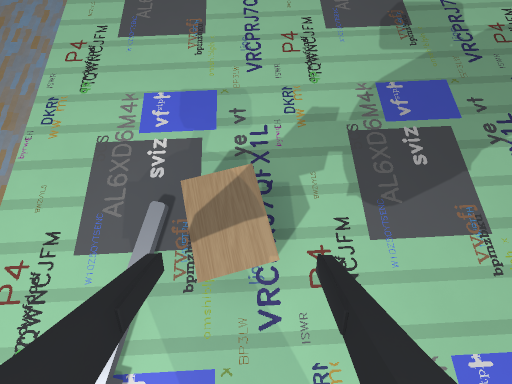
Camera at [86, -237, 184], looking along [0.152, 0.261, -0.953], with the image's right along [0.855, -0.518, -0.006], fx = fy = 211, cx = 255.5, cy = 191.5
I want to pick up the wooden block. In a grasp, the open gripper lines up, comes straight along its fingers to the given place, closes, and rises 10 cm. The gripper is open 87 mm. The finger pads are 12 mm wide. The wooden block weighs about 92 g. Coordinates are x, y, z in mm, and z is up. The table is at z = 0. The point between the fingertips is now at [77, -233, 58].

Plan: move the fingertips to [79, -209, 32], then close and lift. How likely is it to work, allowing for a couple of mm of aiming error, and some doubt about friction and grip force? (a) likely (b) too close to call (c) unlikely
a
